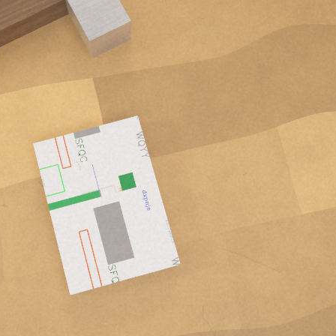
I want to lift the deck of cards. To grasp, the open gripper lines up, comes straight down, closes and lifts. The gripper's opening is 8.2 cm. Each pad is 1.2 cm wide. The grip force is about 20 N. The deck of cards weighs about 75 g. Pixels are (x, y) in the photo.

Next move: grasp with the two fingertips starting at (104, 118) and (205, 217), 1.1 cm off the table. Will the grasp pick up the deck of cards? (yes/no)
no
